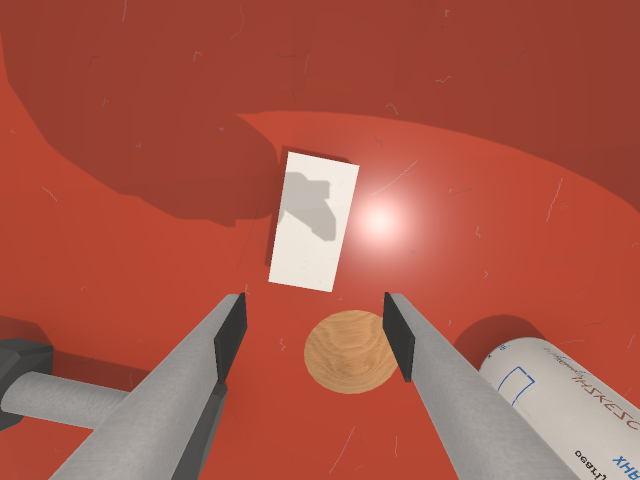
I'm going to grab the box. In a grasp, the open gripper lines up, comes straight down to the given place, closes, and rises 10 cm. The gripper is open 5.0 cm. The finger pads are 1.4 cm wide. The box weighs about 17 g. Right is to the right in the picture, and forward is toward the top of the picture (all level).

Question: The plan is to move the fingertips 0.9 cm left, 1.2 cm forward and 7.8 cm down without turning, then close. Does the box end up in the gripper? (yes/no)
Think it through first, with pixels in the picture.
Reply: Open fingertips: (261, 230) and (341, 230)
Their height above the table: 1.5 cm
Way in: a finger hits the box at (344, 222).
Answer: no
